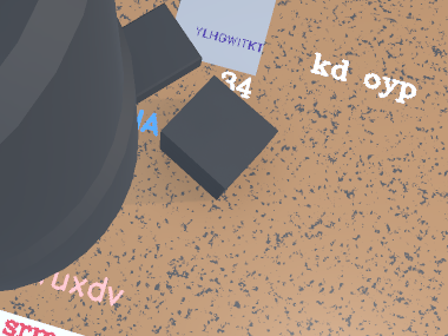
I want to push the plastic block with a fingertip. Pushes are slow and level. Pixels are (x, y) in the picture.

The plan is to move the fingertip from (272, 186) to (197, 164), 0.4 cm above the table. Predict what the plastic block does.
It slides, and turns clockwise by about 25° (seen from above).

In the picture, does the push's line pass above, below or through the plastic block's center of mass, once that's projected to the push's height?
Below it

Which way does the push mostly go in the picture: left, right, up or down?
left
